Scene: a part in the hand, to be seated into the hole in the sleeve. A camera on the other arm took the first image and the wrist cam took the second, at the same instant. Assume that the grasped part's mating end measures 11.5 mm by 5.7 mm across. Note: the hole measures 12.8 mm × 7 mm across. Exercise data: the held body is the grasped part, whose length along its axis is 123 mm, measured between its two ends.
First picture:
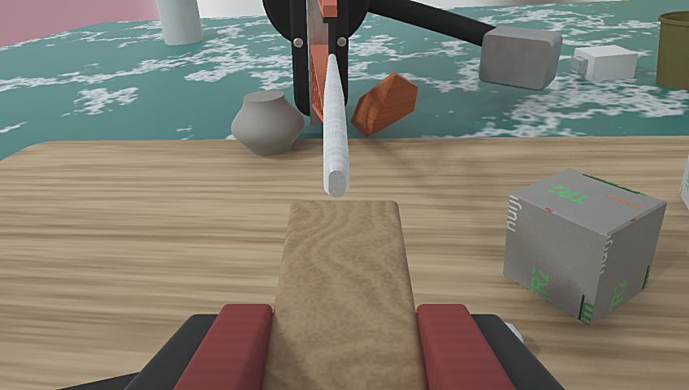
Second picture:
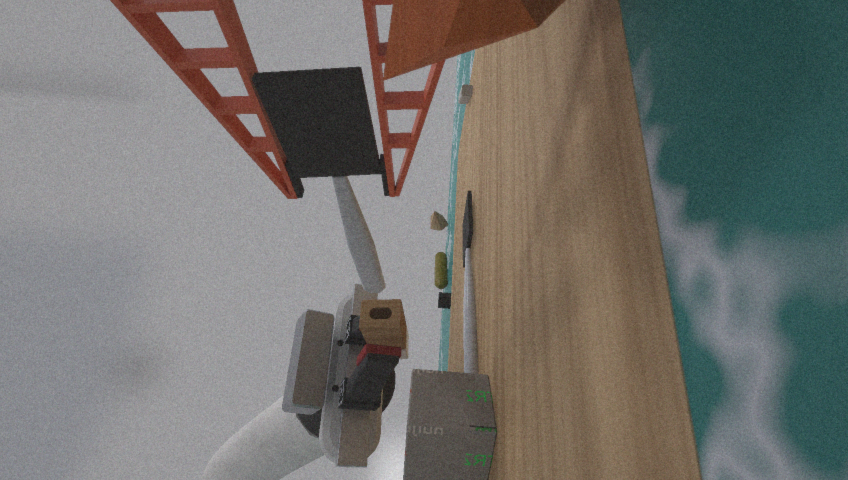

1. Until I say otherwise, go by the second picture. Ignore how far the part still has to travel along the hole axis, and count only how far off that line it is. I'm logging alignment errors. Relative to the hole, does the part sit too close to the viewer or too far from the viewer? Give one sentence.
It sits too far from the viewer.

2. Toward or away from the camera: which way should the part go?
Toward the camera

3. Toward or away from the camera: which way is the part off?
Away from the camera

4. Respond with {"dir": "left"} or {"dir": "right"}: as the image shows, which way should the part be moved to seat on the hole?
{"dir": "left"}

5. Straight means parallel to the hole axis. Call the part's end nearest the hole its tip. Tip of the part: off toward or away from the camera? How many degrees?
Toward, 2°

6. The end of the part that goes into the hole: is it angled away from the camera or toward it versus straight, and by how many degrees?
Toward the camera, 2°
